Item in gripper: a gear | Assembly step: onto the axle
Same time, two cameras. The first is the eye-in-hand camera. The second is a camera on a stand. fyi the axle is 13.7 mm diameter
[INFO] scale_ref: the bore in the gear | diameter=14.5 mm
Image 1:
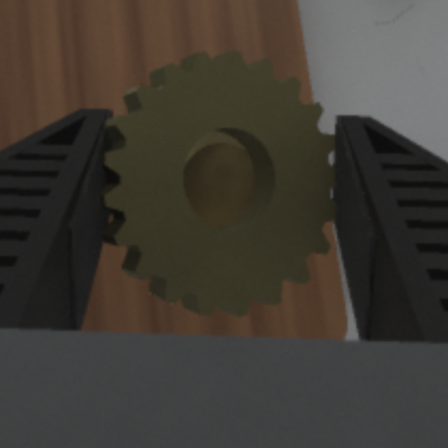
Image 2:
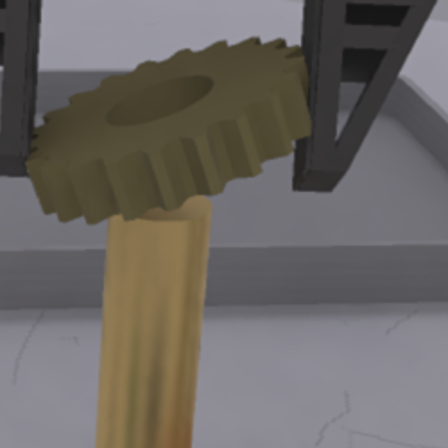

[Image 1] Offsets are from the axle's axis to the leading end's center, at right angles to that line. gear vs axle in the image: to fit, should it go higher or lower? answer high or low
low
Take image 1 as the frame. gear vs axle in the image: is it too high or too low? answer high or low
high
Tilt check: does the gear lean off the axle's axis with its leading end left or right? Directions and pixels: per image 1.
left
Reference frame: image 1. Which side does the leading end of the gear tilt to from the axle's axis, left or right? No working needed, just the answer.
left
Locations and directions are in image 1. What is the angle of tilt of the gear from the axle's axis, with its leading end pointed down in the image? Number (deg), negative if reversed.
1
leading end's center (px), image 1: (211, 178)
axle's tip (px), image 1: (222, 186)
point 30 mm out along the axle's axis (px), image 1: (222, 190)
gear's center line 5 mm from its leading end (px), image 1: (223, 178)
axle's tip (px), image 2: (160, 203)
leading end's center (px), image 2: (176, 154)
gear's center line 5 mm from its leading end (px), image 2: (165, 119)
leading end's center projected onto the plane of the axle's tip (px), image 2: (172, 207)
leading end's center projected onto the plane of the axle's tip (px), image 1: (212, 178)
